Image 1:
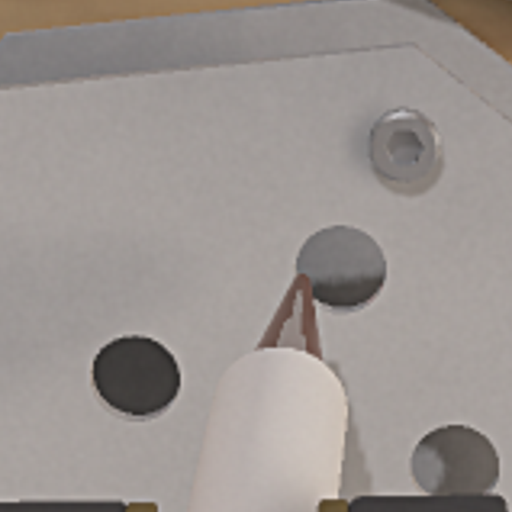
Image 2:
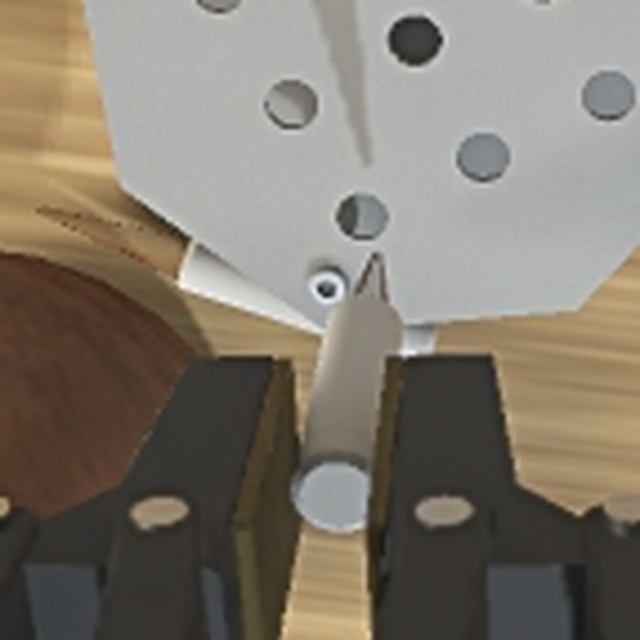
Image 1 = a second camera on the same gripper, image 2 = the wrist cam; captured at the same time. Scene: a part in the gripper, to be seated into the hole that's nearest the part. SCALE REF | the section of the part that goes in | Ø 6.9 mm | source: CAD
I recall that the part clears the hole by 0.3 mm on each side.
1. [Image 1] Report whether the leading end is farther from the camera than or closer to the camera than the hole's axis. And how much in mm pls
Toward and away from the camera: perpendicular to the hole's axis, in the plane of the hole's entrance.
closer, 1.1 mm
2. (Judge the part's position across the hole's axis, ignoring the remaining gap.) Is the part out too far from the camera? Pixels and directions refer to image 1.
No
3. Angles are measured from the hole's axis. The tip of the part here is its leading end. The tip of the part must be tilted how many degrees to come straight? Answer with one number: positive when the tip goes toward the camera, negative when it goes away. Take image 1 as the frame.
-5°
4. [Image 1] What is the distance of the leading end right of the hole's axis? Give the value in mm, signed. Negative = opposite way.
-2.9
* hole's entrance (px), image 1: [340, 270]
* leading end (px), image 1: [301, 281]
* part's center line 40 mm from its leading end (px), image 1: [265, 495]
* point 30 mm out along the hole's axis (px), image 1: [326, 382]
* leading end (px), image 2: [377, 254]
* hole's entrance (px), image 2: [362, 217]
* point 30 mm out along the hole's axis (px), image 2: [343, 316]
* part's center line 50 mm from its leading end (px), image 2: [350, 420]
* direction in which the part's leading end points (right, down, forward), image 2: [0.02, -0.35, 0.94]
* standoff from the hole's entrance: 9.0 mm
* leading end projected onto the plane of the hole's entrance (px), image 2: [381, 227]
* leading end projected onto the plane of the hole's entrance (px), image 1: [307, 251]
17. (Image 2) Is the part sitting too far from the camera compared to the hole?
Yes
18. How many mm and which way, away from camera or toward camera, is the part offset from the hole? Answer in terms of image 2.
1.0 mm away from the camera.
